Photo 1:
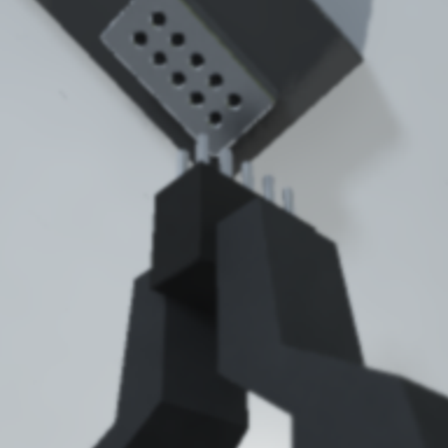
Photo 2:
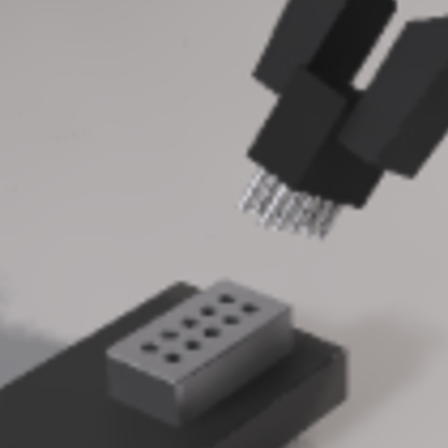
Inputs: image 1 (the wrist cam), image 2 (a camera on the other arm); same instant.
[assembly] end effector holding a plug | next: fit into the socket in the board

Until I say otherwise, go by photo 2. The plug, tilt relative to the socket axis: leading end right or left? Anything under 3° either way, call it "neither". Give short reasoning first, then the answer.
Leading end at (281,223)
20 mm back along its center line: (340,125)
If it were straight, that would be at (279,117)
The difference has a component of 62.2 px right
At about 5.86 px/mm, that's 62.2 / 5.86 = 10.6 mm
Its tail end leans asin(10.6 / 20) = 32° that way, so its leading end points left
Answer: left

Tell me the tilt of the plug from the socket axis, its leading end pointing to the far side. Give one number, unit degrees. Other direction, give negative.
-15

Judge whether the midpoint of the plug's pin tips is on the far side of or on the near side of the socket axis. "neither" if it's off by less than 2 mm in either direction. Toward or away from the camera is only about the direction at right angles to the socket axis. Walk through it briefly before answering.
Photo 2: leading end at (281,223), socket at (201,327)
Photo 1: leading end at (237,173), socket at (186,69)
Let g be the gap along the axis, d the offset away from photo 2's camera, and s the offset to the right in photo 2
s ≈ 14.6 mm
In photo 2 it looks 17.7 mm out along the axis: 0.85 g + 0.52 d - 0.02 s = 17.7
In photo 1 it looks 0.7 mm out along the axis: 0.26 g - 0.8 d + 0.54 s = 0.7
Solving: g = 13.1 mm, d = 13.2 mm
Answer: far side

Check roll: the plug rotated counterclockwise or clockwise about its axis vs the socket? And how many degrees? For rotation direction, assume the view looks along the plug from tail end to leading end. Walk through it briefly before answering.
Across its leading end, its midline runs from (267,212) to (295,234)
Matched to the socket, that would run from (267,212) to (295,234)
So it's rolled about 0°
Answer: 0°
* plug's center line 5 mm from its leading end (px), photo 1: (237,195)
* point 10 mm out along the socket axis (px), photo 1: (173,77)
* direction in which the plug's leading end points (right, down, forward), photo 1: [-0.03, -0.79, 0.61]
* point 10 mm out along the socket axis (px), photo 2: (198,277)
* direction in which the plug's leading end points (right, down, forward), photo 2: [-0.54, 0.80, 0.27]
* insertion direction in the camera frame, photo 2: [-0.06, 0.79, 0.61]
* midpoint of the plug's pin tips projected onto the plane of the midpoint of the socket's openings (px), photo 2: (282,287)
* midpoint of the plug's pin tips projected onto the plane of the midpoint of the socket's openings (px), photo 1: (247,154)
